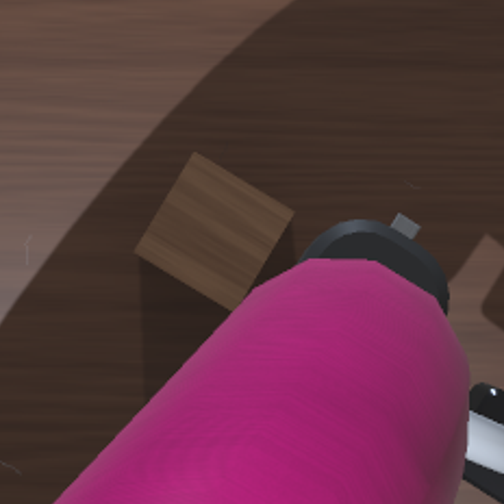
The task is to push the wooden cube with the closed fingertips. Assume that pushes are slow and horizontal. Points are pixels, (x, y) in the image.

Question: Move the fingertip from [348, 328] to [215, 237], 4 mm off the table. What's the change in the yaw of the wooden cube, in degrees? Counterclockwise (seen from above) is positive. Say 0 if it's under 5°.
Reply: 0
